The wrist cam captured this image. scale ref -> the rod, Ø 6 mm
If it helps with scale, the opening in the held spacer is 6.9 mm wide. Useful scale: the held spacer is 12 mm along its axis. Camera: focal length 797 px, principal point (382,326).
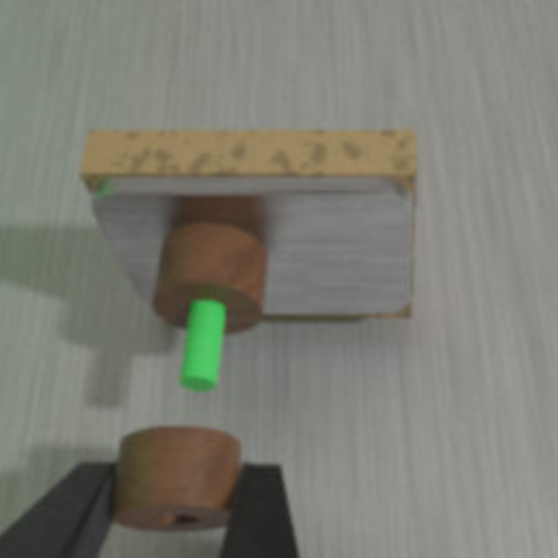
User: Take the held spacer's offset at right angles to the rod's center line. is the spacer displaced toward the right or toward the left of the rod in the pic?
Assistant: toward the left

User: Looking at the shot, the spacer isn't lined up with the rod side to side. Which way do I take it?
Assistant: Right

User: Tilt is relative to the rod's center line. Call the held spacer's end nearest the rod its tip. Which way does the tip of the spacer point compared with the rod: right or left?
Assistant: Left

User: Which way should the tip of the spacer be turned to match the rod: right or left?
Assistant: Right

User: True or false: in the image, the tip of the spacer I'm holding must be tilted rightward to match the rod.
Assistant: True
